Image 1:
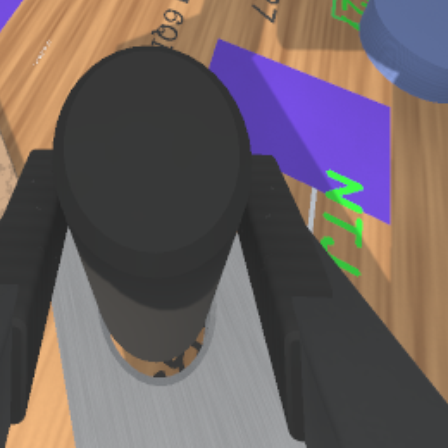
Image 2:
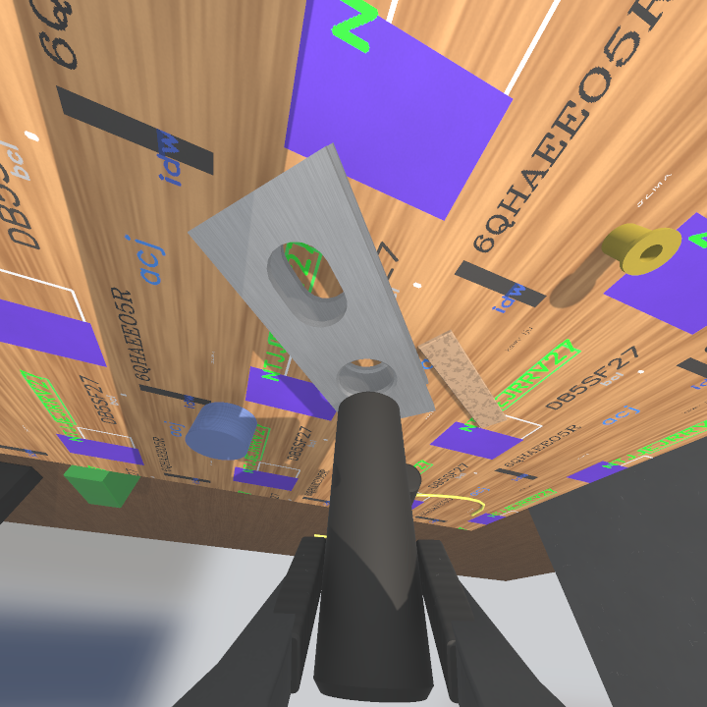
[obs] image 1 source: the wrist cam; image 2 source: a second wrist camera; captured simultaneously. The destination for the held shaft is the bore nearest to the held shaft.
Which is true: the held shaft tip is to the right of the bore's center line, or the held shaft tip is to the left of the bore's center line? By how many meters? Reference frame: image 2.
right, 0.0010 m
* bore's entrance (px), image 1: (156, 292)
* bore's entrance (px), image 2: (366, 381)
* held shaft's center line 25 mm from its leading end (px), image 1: (152, 247)
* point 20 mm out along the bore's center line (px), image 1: (156, 275)
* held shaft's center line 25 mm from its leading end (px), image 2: (369, 456)
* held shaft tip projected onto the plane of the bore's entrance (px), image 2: (368, 381)
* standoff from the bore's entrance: 0.0180 m
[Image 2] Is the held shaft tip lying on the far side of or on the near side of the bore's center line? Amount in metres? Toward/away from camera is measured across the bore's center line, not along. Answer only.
far side, 0.0005 m
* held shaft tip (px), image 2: (368, 408)
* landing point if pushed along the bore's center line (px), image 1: (152, 289)
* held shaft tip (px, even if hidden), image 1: (152, 274)
